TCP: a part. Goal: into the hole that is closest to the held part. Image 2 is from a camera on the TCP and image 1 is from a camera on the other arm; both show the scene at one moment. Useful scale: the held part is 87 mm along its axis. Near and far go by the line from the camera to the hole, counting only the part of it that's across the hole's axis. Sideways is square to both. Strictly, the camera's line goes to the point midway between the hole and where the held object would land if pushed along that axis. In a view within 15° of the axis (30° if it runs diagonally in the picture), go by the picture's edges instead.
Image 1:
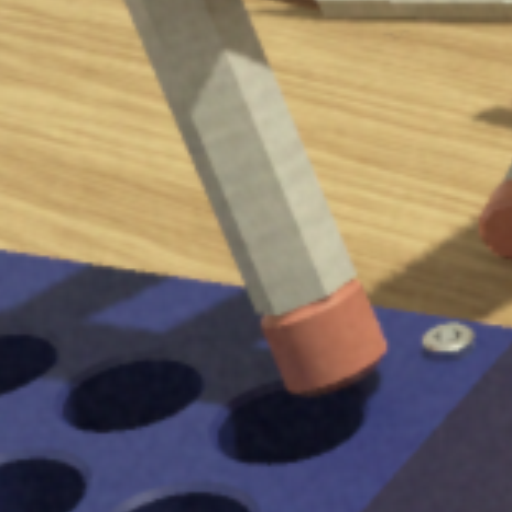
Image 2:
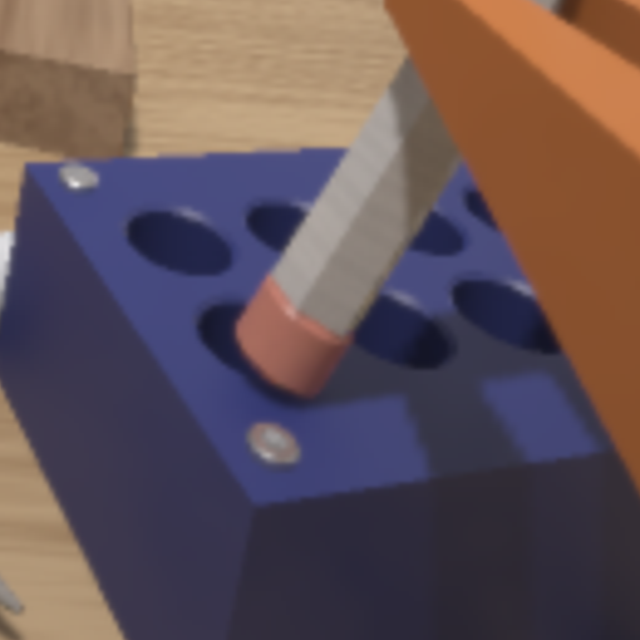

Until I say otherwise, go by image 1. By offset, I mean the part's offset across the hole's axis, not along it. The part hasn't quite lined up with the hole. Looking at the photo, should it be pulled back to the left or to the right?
It should be pulled back to the left.

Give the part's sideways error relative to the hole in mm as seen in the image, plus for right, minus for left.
+5 mm

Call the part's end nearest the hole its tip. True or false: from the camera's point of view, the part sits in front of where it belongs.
False

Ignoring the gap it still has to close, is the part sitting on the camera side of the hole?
No

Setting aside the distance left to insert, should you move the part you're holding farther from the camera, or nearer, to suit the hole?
Nearer

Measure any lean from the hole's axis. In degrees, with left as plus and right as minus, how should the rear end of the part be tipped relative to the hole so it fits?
-13°

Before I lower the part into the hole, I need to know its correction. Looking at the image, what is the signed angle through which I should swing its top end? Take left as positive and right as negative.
-13°

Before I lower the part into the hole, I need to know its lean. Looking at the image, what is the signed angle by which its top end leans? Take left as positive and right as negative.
13°

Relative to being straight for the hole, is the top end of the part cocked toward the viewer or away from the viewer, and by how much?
Away from the viewer, 16°

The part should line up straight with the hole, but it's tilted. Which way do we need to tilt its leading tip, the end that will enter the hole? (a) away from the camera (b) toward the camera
a
